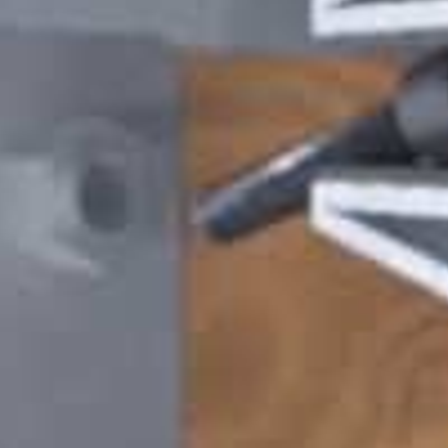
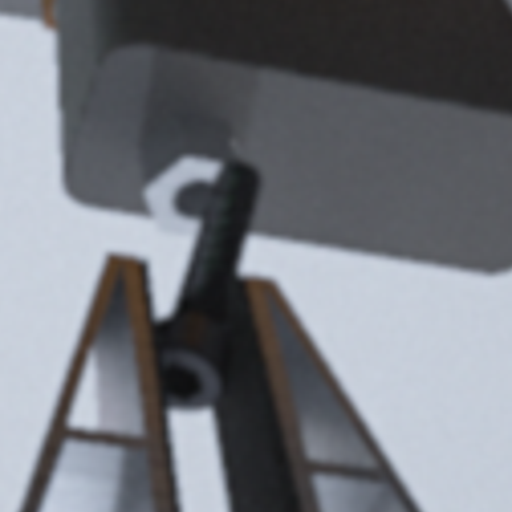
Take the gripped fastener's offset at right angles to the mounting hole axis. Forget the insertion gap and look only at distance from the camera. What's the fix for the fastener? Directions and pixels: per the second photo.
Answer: Move it away from the camera.
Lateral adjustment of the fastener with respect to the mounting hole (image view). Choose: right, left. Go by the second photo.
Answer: Left
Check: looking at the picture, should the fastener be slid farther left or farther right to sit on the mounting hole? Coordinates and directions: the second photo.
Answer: Farther left
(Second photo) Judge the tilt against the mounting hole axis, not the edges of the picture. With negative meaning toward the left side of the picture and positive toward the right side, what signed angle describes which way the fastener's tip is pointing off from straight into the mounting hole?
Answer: +16°
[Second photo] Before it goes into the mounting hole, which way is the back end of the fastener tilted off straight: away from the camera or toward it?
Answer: The back end is tilted 8° toward the camera.
